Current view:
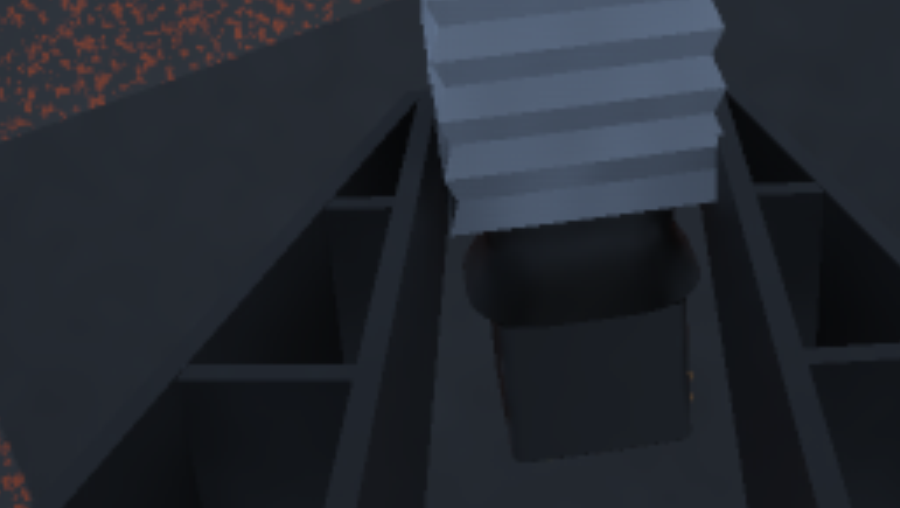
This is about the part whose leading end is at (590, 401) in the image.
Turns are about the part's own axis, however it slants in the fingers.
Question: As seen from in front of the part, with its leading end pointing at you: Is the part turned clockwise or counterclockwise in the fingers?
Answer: clockwise
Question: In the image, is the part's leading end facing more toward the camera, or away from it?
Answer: away
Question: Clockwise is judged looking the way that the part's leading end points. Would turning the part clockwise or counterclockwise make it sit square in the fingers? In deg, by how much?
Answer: 7° clockwise
